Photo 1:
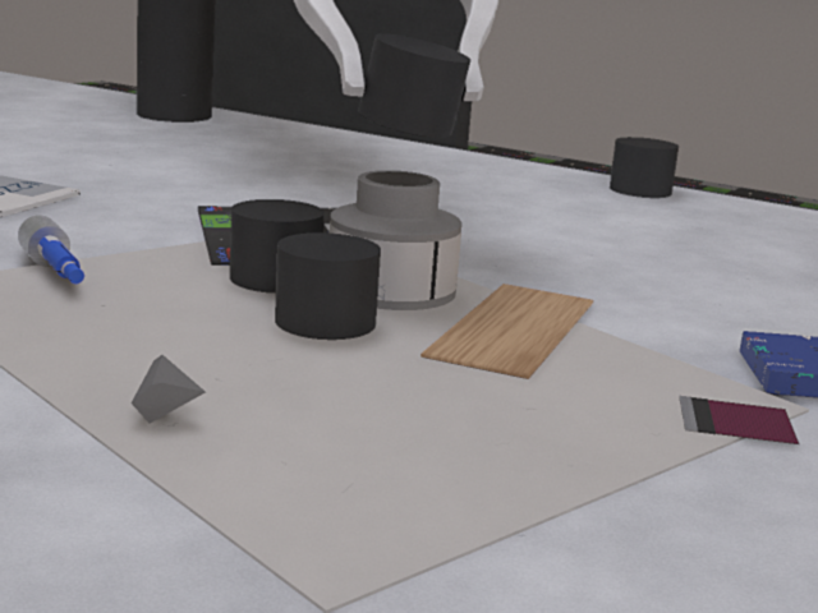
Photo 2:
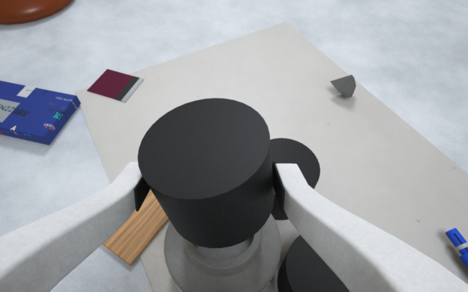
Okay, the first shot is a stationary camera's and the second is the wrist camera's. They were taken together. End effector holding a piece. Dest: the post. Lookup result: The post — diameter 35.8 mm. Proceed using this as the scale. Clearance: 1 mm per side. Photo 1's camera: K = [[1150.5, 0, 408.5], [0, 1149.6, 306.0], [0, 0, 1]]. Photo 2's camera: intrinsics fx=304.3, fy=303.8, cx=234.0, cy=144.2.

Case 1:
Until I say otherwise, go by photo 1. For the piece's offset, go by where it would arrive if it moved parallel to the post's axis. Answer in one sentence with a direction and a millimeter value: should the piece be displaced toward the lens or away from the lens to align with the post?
It should be displaced 2.0 mm away from the lens.
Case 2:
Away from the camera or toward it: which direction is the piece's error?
Toward the camera.
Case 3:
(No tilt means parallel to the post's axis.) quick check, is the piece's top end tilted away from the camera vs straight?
no
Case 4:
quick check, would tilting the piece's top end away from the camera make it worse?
no
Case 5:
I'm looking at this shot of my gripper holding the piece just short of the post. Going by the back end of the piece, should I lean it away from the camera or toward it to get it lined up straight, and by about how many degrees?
Away from the camera, 3°
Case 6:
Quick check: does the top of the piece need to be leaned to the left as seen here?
Yes.
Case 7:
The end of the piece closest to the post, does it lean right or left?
It leans left.
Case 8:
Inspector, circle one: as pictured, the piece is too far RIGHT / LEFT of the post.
Right
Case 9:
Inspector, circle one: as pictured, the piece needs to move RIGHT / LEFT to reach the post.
Left
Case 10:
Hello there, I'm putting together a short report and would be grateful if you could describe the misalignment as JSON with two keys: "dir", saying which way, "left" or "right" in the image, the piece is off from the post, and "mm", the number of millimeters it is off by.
{"dir": "right", "mm": 0.9}
